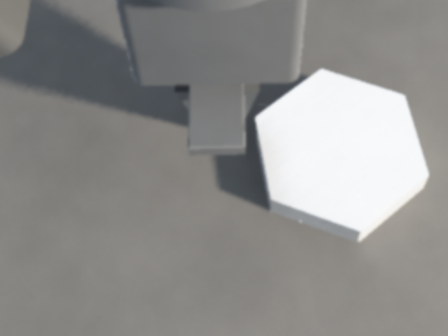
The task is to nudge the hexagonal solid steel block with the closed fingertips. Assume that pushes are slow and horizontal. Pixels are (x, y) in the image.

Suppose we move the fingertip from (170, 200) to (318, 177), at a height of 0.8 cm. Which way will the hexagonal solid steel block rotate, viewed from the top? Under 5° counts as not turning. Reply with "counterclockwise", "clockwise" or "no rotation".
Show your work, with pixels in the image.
In the image, it goes mostly right.
The center of mass is at (338, 152).
The push's line passes below the center of mass.
Pushing right, below the center of mass, turns it counterclockwise.
Answer: counterclockwise
